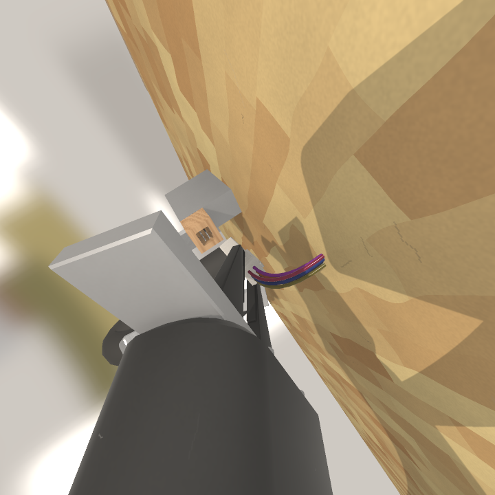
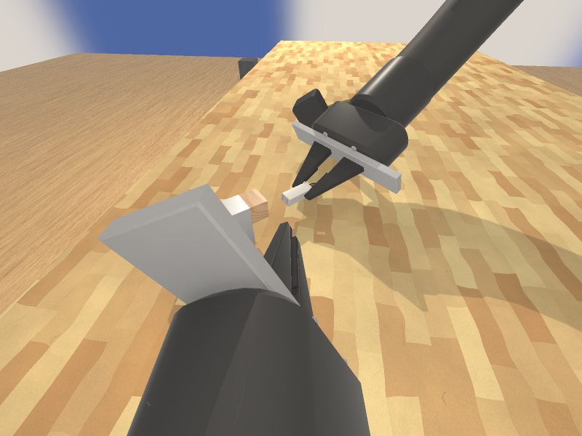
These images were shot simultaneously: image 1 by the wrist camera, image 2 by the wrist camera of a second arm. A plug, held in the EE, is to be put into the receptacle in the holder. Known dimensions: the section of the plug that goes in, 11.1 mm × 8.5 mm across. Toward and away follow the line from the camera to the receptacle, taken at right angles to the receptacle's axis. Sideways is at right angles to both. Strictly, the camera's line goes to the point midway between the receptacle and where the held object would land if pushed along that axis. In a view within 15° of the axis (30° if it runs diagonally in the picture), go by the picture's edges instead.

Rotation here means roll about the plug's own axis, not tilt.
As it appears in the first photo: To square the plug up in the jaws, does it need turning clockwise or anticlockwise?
Clockwise

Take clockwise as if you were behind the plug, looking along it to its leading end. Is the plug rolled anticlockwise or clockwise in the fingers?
Anticlockwise
